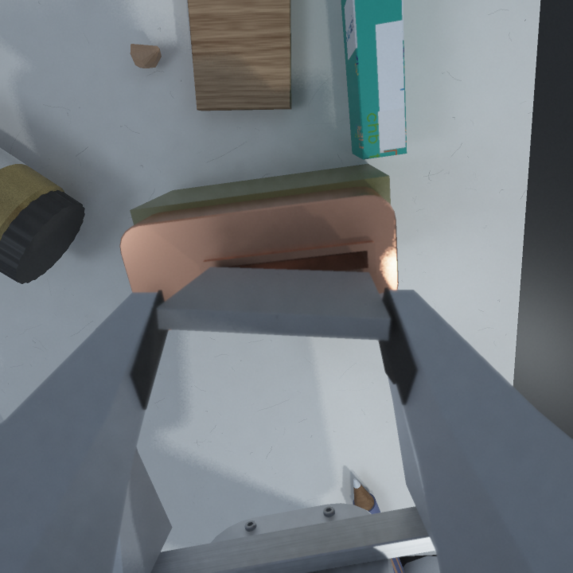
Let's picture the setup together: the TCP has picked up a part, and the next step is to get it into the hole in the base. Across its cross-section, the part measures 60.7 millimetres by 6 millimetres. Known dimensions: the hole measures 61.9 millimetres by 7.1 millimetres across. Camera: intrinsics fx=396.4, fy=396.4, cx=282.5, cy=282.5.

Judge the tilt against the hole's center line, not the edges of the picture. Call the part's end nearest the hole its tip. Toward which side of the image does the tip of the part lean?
Right
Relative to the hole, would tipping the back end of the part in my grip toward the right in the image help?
Yes
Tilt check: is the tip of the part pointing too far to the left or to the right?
right
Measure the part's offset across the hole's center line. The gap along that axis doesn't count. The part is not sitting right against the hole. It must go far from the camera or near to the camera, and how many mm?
Near to the camera, by 2 mm.
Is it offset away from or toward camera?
Away
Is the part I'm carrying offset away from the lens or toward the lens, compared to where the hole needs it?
It's offset away from the lens.
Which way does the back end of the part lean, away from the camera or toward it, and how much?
Toward the camera, 6 degrees.
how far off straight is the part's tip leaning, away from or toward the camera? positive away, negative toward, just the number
+6°
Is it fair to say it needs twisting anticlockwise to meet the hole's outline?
Yes
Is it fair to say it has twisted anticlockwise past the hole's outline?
No
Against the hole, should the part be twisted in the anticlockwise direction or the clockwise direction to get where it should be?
anticlockwise
